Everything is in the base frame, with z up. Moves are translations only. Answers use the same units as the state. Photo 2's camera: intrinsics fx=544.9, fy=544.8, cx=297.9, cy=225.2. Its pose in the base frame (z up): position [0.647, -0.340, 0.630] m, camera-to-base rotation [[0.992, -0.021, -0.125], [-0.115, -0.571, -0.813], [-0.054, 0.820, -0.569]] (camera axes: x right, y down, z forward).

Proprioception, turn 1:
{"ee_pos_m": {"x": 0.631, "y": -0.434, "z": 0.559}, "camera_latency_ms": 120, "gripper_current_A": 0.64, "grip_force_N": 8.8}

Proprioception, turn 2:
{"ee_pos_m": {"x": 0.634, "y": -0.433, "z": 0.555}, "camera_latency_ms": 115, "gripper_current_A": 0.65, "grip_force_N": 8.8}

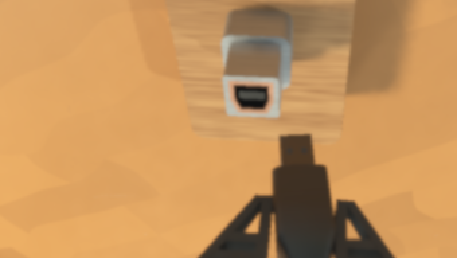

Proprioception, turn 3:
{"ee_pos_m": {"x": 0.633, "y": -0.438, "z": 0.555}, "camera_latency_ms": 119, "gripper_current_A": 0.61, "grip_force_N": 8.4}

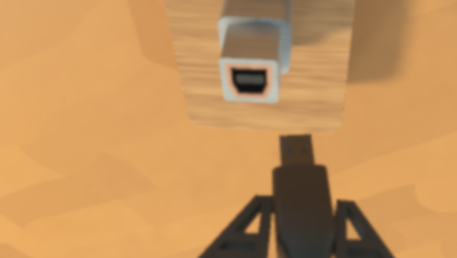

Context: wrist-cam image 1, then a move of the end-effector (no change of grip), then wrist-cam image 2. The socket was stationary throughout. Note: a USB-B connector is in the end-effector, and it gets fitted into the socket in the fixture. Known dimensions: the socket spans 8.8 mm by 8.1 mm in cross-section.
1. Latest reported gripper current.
0.61 A
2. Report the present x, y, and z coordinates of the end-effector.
{"x": 0.633, "y": -0.438, "z": 0.555}
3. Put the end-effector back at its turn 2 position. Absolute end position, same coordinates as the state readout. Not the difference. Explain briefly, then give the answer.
Now at {"x": 0.633, "y": -0.438, "z": 0.555}
Move by {"x": 0.001, "y": 0.005, "z": 0.000}
x: 0.633 + 0.001 = 0.634
y: -0.438 + 0.005 = -0.433
z: 0.555 + 0.000 = 0.555
Answer: {"x": 0.634, "y": -0.433, "z": 0.555}
